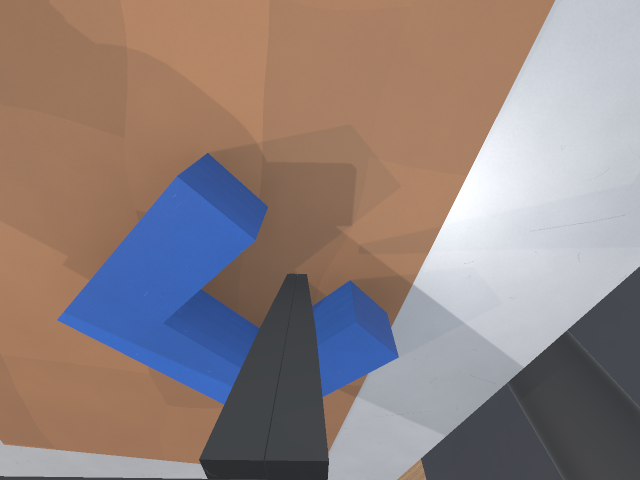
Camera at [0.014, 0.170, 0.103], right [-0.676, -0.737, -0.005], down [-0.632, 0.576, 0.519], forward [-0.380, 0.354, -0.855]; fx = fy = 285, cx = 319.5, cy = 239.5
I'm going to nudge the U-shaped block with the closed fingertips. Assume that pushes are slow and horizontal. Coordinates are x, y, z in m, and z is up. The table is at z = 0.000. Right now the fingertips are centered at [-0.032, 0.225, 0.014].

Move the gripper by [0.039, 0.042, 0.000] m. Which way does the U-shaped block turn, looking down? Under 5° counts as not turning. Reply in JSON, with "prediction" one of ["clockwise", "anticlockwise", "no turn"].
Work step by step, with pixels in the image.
The push goes from [297, 277] to [153, 277].
In the image, it goes mostly left.
The center of mass is at [234, 322].
The push's line passes above the center of mass.
Pushing left, above the center of mass, turns it counterclockwise.
Answer: {"prediction": "anticlockwise"}
